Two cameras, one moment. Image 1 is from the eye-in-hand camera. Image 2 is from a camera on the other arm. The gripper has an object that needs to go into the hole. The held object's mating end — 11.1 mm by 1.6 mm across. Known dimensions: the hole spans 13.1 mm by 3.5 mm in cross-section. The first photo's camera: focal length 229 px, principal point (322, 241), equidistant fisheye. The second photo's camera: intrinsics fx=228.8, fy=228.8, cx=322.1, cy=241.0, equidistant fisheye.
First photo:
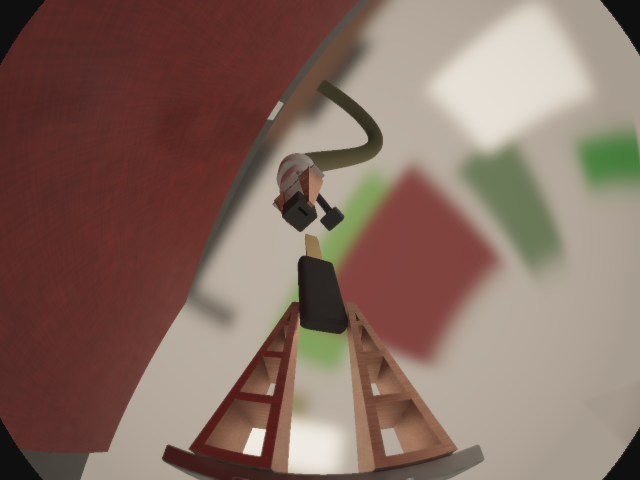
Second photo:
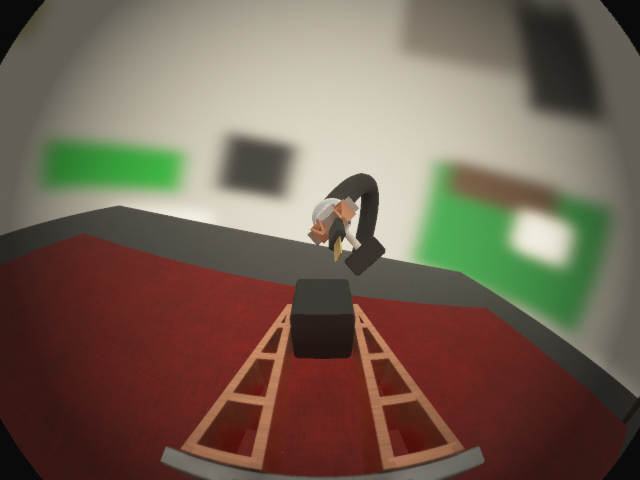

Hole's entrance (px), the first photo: (303, 211)
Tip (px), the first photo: (311, 235)
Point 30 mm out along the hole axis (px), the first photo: (304, 224)
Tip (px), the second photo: (338, 257)
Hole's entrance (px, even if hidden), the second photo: (334, 303)
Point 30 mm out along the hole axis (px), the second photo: (332, 276)
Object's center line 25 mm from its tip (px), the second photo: (337, 247)
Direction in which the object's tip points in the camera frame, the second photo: [-0.03, 0.32, -0.95]
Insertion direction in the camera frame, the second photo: [0.00, 0.37, -0.93]
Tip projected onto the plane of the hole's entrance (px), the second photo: (345, 304)
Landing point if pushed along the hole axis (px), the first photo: (306, 207)
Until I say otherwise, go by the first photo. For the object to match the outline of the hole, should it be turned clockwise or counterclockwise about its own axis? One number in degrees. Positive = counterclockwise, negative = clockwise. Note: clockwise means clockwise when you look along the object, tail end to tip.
-26
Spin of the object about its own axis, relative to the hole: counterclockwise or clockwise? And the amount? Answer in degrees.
26° counterclockwise
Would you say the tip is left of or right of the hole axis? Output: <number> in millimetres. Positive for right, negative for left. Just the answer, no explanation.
+4
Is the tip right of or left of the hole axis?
Right
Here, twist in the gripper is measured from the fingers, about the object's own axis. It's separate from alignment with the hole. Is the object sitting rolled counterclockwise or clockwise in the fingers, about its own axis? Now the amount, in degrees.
21° clockwise
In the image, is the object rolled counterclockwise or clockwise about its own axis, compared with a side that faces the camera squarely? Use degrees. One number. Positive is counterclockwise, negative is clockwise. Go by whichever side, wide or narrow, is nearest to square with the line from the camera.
-28
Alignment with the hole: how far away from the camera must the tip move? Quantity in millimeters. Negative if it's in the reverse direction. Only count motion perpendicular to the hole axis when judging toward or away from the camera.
+4
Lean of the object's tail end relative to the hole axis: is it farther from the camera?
No
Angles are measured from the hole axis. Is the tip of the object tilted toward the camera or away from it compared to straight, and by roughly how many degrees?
Away from the camera, 3°
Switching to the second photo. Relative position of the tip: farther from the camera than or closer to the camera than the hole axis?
Farther
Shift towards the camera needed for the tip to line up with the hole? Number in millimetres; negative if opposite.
+1
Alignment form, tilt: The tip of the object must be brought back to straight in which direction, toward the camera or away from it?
The tip must be brought back 3° away from the camera.
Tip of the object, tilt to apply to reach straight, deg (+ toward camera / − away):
-3°
